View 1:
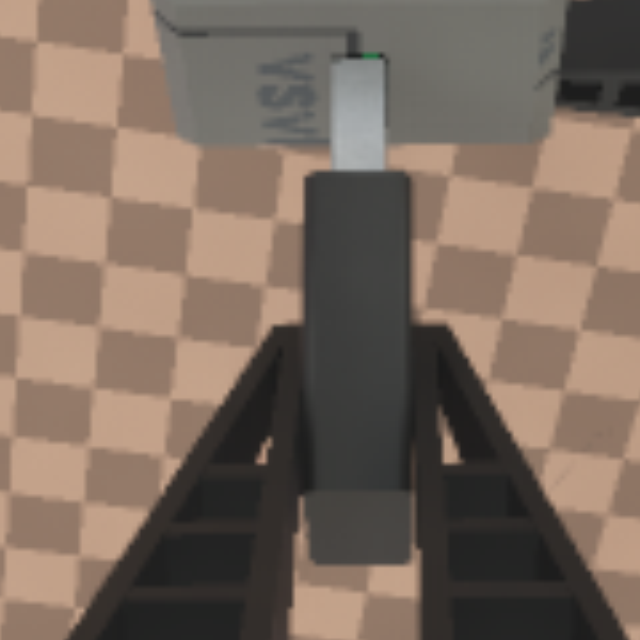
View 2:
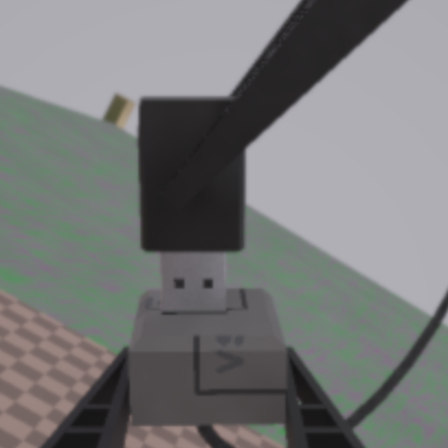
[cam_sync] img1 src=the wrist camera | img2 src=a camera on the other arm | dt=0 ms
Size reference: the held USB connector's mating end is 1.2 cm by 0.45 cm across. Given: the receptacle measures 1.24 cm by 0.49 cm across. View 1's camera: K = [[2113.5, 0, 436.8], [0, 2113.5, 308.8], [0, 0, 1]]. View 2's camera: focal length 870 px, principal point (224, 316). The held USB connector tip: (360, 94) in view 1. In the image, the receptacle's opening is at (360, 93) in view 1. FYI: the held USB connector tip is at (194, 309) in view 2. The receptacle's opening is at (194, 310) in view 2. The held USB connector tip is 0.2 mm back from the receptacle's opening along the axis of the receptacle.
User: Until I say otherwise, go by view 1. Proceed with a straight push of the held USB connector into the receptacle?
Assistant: Yes. It's lined up and straight, so guide it straight in.

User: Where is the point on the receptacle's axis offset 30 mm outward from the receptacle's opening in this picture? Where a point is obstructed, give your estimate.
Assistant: (359, 421)

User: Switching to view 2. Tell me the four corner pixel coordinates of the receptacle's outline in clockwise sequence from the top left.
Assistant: (161, 306), (226, 305), (227, 313), (160, 314)

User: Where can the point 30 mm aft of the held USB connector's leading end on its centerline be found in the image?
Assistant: (192, 148)

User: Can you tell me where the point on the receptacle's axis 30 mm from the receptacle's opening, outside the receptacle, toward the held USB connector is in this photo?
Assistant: (192, 149)

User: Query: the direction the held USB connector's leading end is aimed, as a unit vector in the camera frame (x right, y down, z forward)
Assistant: [0.00, 0.95, 0.31]

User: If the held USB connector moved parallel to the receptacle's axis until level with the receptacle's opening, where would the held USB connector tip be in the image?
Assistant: (194, 310)

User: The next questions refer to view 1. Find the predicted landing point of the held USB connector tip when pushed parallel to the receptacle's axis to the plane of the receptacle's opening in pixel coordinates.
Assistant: (360, 93)

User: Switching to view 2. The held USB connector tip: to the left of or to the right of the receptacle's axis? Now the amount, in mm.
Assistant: 0 mm

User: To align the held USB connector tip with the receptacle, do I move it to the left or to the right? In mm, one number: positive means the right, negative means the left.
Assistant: 0
